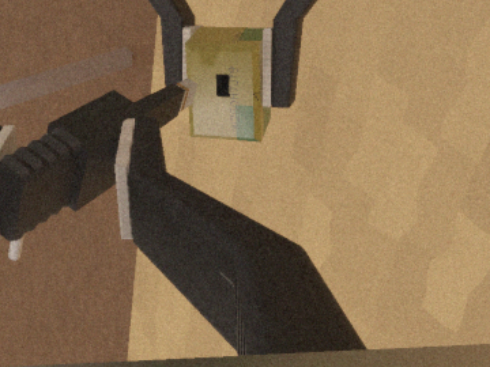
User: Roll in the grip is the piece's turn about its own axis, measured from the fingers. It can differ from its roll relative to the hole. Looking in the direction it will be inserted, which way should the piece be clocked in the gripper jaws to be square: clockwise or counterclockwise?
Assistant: Counterclockwise
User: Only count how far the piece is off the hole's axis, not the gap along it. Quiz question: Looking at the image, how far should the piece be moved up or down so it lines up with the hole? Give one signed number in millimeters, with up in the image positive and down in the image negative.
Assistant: -2 mm
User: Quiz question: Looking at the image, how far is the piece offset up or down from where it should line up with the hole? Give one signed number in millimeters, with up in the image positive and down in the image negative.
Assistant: +2 mm
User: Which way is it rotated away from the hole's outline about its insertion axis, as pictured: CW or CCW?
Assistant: CW
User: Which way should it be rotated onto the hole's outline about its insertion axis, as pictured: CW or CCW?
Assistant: CCW
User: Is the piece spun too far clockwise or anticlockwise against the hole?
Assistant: clockwise
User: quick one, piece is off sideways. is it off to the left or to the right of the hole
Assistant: to the left
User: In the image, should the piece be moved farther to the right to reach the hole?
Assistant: Yes
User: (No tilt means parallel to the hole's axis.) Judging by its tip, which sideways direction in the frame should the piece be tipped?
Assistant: Left
